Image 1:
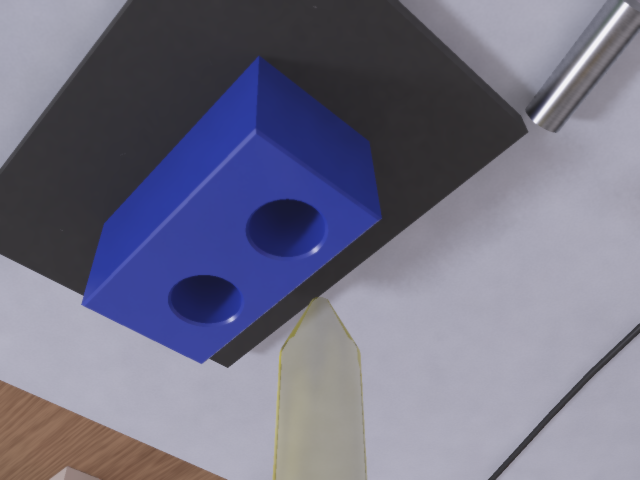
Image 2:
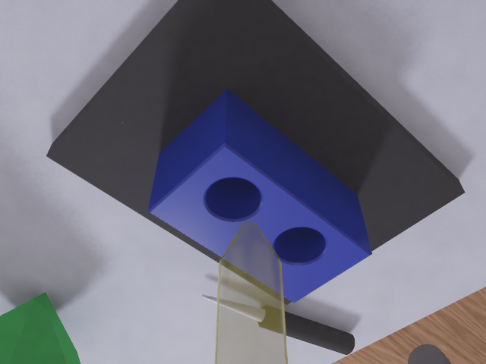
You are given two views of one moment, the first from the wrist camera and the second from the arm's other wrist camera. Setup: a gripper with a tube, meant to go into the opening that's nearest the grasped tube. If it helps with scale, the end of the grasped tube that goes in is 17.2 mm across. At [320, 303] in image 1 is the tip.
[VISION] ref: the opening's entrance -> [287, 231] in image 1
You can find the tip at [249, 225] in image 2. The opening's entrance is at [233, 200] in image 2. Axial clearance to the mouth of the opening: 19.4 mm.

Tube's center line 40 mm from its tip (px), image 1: [320, 462]
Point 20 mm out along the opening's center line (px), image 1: [287, 290]
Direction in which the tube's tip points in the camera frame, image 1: [0.00, -0.67, 0.75]
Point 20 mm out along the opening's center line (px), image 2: [232, 243]
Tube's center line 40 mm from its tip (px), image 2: [251, 346]
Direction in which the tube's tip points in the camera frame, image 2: [0.00, -0.67, 0.75]
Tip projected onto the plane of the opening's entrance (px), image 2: [248, 183]
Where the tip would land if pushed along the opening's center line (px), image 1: [316, 245]

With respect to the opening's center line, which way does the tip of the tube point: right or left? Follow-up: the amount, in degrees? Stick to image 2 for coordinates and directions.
Right, 0.1°

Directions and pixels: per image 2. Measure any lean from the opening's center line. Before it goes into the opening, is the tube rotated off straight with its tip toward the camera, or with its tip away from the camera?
It's rotated with its tip toward the camera.

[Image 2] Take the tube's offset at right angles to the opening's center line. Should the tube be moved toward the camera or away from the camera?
away from the camera

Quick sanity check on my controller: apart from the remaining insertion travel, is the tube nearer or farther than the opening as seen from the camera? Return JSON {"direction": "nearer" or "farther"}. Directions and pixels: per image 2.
{"direction": "nearer"}

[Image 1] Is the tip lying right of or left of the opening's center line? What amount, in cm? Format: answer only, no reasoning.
Right, 0.71 cm

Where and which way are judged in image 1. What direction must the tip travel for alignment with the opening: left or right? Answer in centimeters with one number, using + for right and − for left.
-0.71
